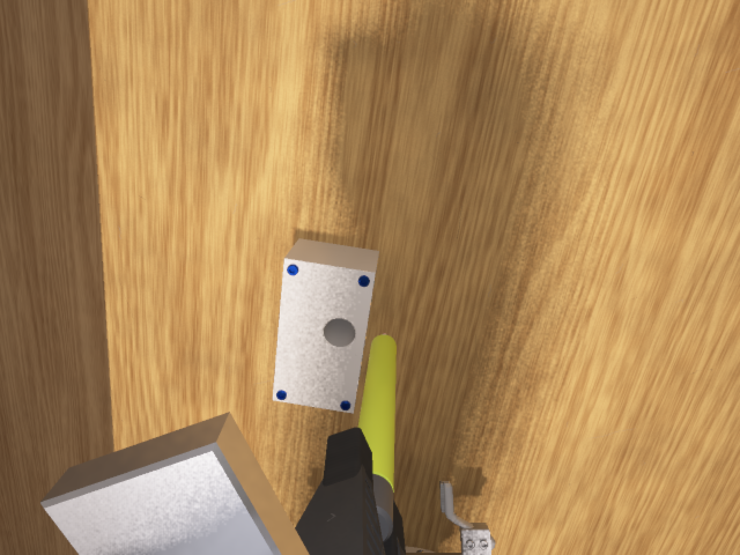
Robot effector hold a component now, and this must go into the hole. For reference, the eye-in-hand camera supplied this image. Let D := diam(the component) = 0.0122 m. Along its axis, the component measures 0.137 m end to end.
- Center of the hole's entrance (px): (339, 333)
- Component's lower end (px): (384, 333)
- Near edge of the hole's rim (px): (341, 319)
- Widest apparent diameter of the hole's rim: 32 px
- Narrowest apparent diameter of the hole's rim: 28 px
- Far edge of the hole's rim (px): (336, 347)
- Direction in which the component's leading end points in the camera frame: [0.06, -0.23, 0.97]
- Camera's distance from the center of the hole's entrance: 27.6 cm
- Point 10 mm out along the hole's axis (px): (336, 341)
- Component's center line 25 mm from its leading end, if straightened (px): (382, 358)
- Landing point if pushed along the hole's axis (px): (386, 317)
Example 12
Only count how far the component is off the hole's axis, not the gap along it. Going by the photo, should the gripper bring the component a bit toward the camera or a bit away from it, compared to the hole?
A bit away from the camera, 15.5 mm.
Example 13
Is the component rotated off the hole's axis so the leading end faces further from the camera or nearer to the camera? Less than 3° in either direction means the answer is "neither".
Further
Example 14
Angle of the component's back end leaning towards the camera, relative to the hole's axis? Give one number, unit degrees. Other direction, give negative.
+7
